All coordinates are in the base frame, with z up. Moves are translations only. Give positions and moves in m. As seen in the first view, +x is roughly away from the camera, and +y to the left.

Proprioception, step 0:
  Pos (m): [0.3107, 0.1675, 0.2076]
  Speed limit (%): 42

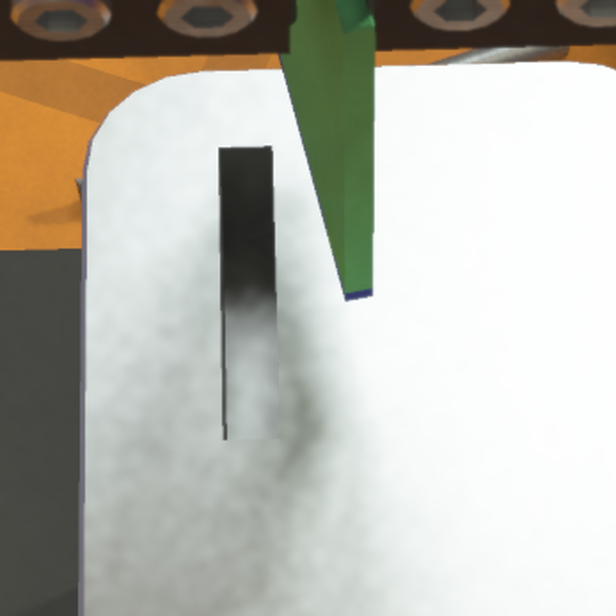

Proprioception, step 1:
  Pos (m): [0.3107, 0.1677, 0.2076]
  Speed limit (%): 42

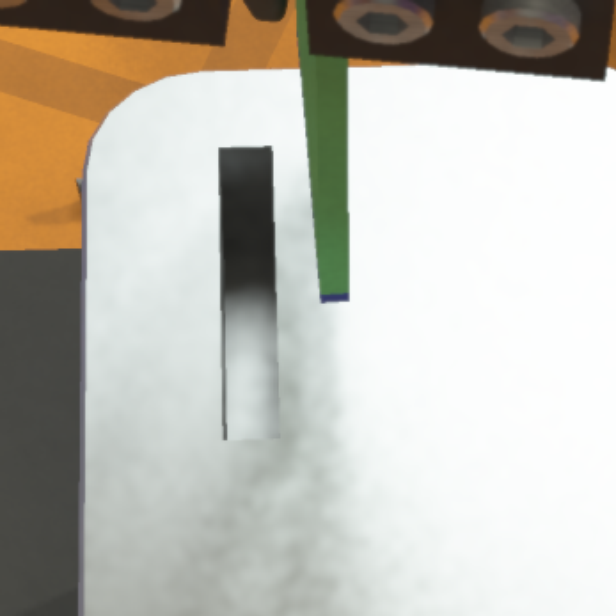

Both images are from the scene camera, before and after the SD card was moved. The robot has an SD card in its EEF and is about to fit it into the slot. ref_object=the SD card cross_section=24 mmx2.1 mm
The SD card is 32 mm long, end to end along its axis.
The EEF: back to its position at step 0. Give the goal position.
[0.3107, 0.1675, 0.2076]
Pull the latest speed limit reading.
42%
